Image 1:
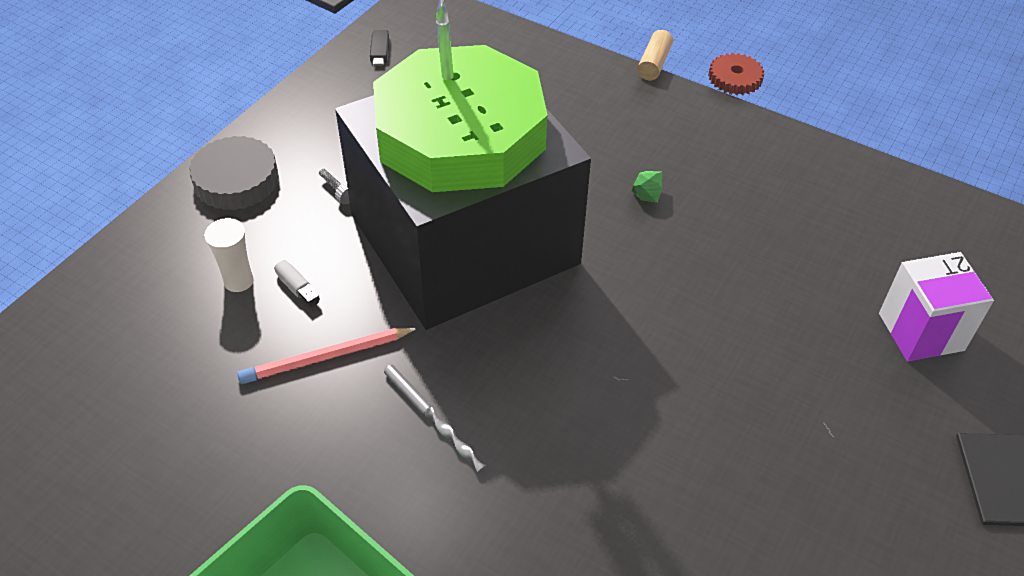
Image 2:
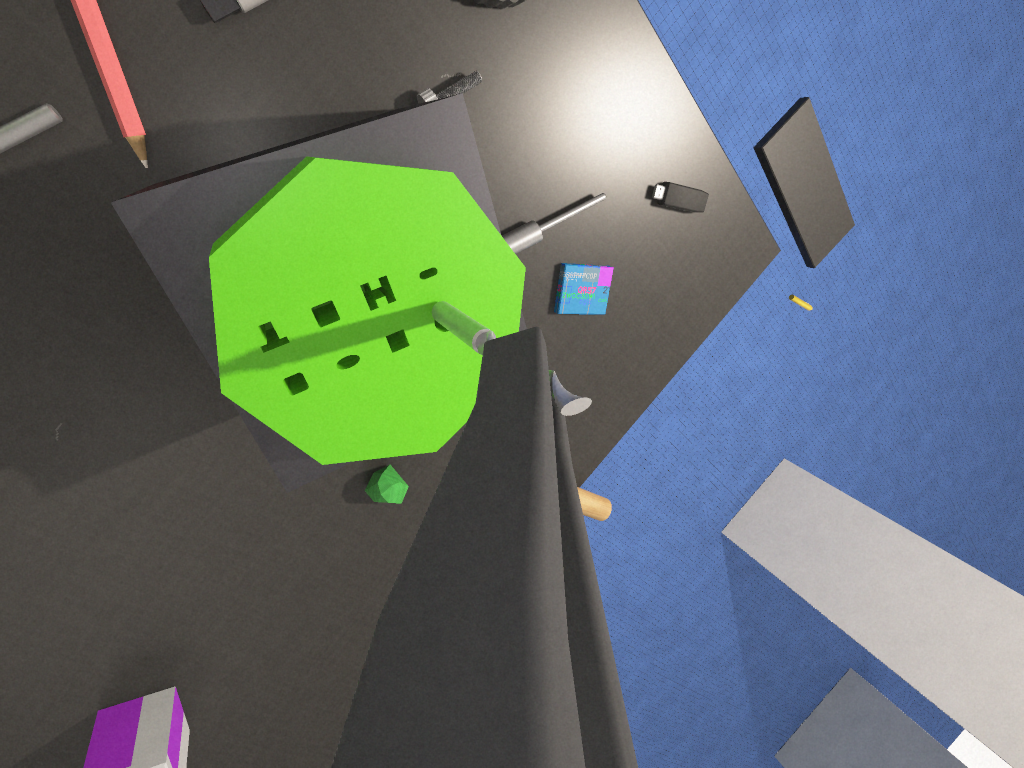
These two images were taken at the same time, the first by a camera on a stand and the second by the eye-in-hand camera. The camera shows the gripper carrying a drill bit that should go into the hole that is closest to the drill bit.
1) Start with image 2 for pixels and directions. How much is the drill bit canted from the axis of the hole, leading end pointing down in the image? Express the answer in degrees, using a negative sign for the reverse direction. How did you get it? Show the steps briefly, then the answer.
Leading end at (441, 311)
50 mm back along its center line: (499, 352)
If it were straight, that would be at (499, 359)
The difference has a component of 7.2 px up in the image
At about 3.64 px/mm, that's 7.2 / 3.64 = 2.0 mm
Its rear end leans asin(2.0 / 50) = 2° that way, so its leading end points down in the image
Answer: 2

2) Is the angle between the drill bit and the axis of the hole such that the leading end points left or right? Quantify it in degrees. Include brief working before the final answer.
Leading end at (441, 311)
50 mm back along its center line: (499, 352)
If it were straight, that would be at (499, 359)
The difference has a component of 0.1 px right
At about 3.61 px/mm, that's 0.1 / 3.61 = 0.0 mm
Its rear end leans asin(0.0 / 50) = 0° that way
Answer: 0 deg

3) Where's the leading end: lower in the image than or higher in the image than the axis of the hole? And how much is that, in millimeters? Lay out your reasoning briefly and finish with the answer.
Leading end at (441, 311), hole at (445, 321)
Gap along the axis ≈ 1.1 mm
Pushed straight in, it lands at (440, 310)
Its miss has a component of 11.2 px up in the image
Scale that way ≈ 2.86 px/mm
Offset = 11.2 / 2.86 = 3.9 mm
Answer: Higher, 3.9 mm
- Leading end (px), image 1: (447, 77)
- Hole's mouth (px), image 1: (453, 76)
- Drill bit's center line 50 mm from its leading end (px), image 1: (441, 5)
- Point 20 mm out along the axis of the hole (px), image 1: (452, 48)
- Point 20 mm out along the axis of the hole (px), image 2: (465, 338)
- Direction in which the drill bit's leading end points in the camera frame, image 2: [-0.41, -0.32, 0.85]
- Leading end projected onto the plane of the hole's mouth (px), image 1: (447, 78)
